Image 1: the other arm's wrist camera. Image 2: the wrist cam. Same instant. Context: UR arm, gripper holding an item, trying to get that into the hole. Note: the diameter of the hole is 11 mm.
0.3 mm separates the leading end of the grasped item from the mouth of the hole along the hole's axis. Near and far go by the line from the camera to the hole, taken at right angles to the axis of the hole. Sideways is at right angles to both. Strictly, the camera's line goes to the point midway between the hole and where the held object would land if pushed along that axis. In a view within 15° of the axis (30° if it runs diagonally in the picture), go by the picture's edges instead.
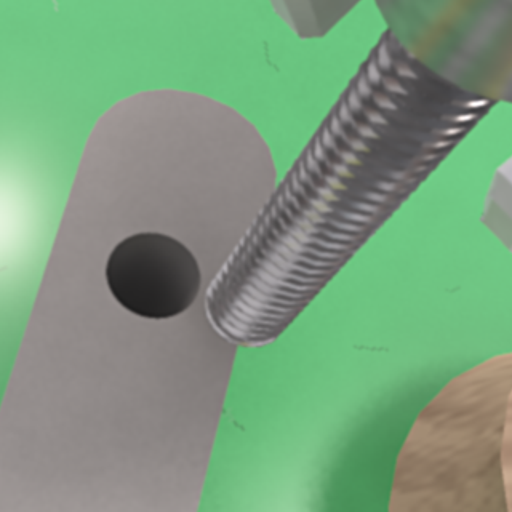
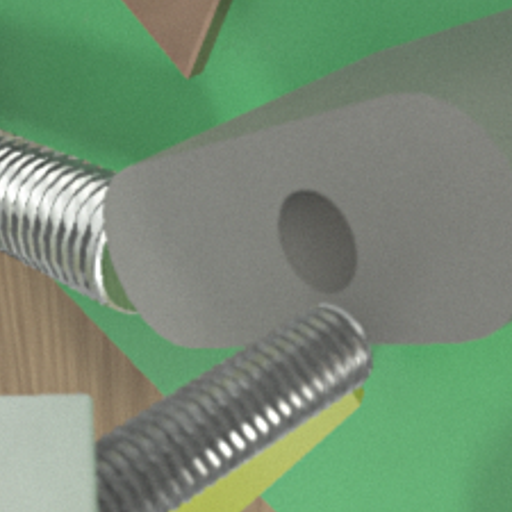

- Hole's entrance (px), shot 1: x=153, y=275
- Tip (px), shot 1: x=244, y=309
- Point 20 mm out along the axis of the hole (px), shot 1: x=203, y=178
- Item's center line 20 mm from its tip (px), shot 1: x=320, y=215
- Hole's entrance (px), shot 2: x=316, y=242
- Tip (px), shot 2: x=339, y=343
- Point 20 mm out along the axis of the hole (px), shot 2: x=165, y=323
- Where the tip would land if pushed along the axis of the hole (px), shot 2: x=341, y=342
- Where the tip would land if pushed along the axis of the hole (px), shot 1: x=243, y=310

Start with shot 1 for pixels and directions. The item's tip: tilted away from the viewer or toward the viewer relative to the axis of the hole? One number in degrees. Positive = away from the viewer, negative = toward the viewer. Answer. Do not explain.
-2

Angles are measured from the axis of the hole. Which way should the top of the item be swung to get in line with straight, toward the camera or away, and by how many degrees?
Toward the camera, 2°

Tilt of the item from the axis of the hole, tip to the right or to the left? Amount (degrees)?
1° left

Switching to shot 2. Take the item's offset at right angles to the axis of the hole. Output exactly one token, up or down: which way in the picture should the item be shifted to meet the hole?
up

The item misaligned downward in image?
Yes
